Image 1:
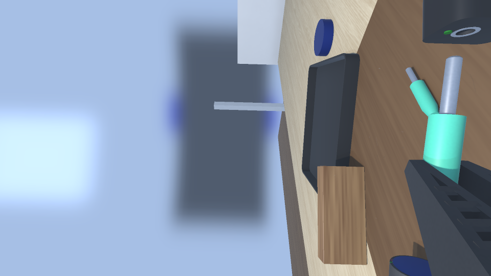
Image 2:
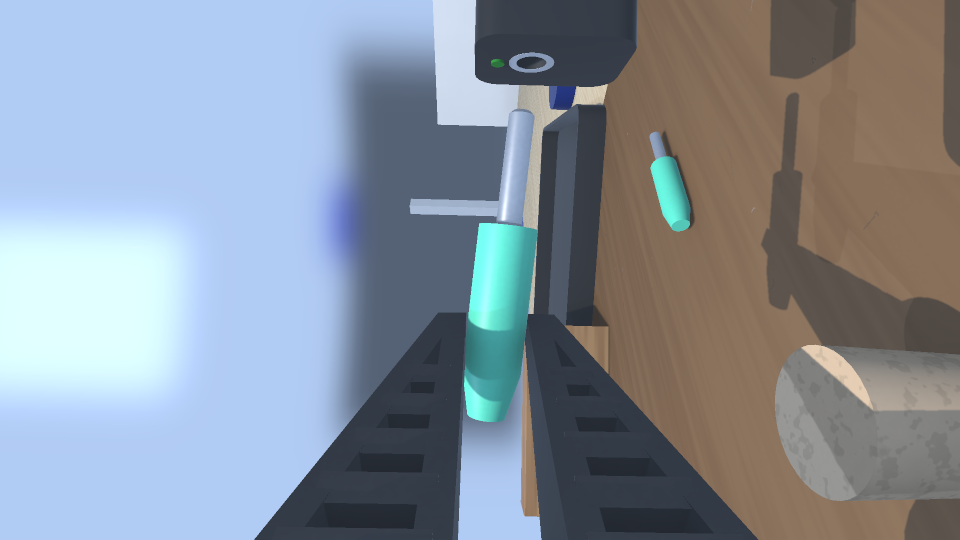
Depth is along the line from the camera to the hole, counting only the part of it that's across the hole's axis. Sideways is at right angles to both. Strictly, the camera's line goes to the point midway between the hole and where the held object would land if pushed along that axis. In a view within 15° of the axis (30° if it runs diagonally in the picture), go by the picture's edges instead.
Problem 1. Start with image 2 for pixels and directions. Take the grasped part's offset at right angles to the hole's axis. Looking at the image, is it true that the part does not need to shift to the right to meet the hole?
No

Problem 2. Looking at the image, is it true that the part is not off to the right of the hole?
Yes

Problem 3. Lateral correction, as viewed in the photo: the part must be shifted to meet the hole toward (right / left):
Right

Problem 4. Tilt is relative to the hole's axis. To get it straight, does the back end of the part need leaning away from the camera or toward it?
Toward the camera

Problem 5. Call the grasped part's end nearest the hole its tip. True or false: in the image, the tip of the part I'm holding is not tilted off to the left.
True

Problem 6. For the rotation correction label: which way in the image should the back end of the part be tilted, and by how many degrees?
Right, 5.4°

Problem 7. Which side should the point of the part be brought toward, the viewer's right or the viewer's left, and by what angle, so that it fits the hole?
The viewer's left, 5.4°

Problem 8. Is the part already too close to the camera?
No
